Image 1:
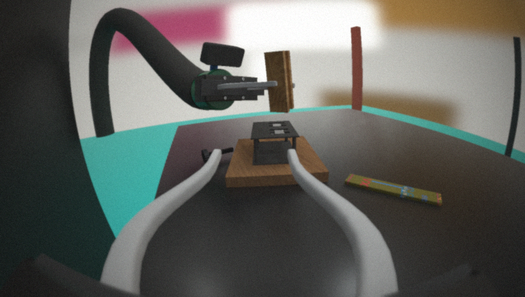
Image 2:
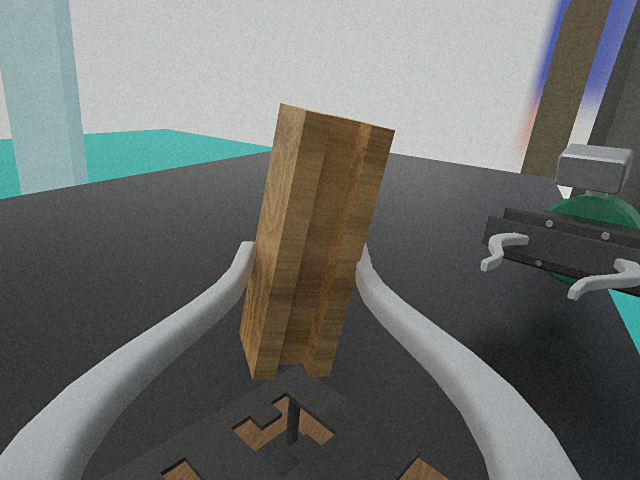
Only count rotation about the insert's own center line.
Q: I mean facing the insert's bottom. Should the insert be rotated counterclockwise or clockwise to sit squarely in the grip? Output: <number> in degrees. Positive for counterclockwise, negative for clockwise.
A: 20
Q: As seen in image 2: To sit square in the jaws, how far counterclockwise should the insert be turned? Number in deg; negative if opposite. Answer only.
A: -20
